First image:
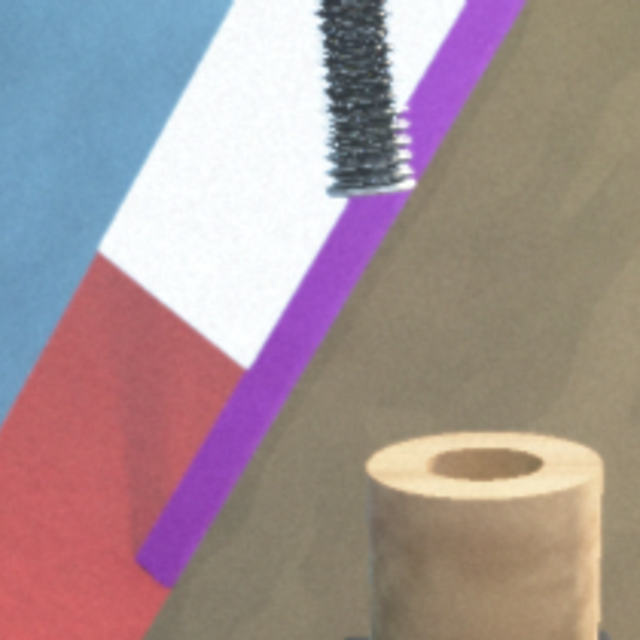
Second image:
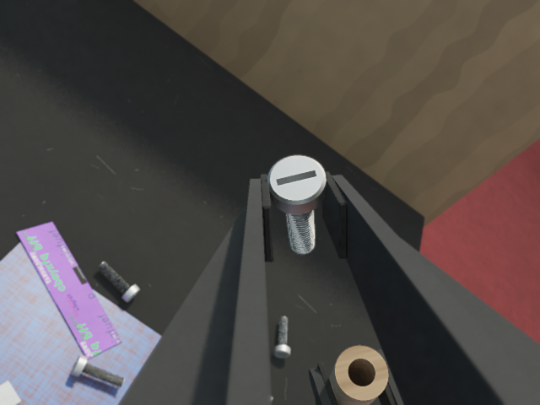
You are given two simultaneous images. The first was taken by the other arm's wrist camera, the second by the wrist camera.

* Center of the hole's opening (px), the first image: (483, 463)
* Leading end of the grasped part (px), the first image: (369, 192)
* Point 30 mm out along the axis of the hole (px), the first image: (483, 2)
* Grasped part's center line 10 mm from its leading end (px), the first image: (358, 69)
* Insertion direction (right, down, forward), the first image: [0.03, 0.91, 0.40]
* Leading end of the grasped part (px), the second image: (302, 243)
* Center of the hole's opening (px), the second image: (361, 372)
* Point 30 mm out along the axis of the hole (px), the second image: (377, 349)
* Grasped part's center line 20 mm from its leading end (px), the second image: (299, 212)
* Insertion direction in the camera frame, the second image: [0.01, 0.47, 0.88]
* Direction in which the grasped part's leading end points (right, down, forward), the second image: [0.09, 0.51, 0.85]
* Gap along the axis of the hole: 12 mm
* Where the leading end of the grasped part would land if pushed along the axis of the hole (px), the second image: (301, 258)
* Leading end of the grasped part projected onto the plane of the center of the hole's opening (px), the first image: (373, 336)
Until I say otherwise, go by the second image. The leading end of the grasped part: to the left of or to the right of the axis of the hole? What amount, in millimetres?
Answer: Left, 29 mm
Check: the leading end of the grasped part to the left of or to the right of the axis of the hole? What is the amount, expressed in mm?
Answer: Left, 29 mm
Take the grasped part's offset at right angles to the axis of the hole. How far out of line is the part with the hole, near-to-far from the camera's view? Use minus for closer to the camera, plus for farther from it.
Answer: +30 mm
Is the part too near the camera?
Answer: No
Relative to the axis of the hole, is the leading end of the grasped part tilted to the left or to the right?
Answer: Right
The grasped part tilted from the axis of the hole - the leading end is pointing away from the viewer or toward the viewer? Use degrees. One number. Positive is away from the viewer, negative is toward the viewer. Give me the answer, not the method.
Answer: -1
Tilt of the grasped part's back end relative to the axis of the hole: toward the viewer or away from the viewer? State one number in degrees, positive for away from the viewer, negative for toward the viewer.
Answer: +1
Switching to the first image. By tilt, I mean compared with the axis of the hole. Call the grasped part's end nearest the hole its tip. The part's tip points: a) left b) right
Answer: b
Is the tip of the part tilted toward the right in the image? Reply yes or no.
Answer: yes
